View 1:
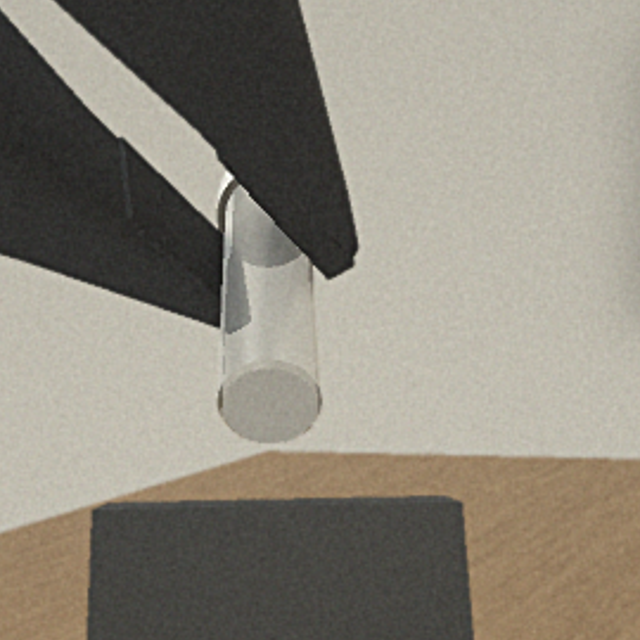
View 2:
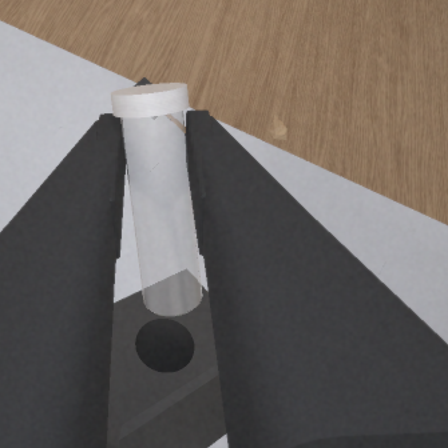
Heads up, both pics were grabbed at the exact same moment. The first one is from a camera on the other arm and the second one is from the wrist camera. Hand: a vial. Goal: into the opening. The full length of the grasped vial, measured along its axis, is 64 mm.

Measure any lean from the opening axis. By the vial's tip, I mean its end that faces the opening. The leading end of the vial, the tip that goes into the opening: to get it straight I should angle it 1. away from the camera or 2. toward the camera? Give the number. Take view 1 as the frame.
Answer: 1
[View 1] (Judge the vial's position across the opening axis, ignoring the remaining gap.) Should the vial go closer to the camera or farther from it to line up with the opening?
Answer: Farther
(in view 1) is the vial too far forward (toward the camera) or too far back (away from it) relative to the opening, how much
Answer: too far forward, 2 mm
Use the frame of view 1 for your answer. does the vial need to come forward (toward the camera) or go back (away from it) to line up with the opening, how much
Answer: back, 2 mm
